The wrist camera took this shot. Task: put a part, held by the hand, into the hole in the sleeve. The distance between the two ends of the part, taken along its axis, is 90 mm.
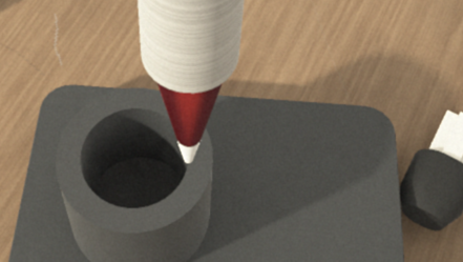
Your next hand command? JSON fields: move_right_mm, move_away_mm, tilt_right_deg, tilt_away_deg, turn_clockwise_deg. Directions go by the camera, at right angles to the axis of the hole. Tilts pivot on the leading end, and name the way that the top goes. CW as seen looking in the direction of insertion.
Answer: {"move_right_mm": -11.7, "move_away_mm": 9.1, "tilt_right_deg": 0, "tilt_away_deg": -3, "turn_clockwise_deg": 0}
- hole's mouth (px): [134, 156]
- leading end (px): [188, 159]
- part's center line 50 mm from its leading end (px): [190, 10]
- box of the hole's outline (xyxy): [80, 108, 188, 208]
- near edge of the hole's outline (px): [136, 208]
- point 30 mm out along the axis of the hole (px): [127, 90]
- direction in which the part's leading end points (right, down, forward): [-0.01, 0.64, 0.77]
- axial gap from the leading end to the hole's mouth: 16.1 mm
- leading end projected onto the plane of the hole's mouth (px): [188, 190]
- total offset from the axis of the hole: 14.8 mm
